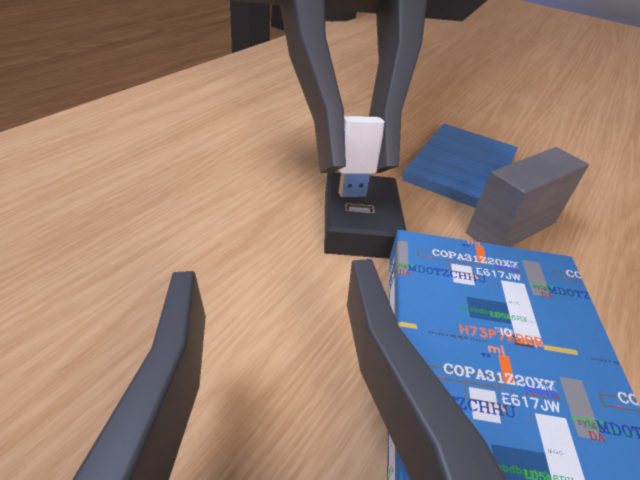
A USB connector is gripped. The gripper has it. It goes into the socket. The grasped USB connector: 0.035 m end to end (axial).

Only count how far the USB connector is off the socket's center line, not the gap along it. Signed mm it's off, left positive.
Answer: 4.5 mm

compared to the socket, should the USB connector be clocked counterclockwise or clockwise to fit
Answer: clockwise

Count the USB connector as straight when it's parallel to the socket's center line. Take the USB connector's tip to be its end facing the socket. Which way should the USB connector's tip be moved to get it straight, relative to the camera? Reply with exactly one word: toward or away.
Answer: away

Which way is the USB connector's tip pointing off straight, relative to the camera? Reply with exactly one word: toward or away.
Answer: toward
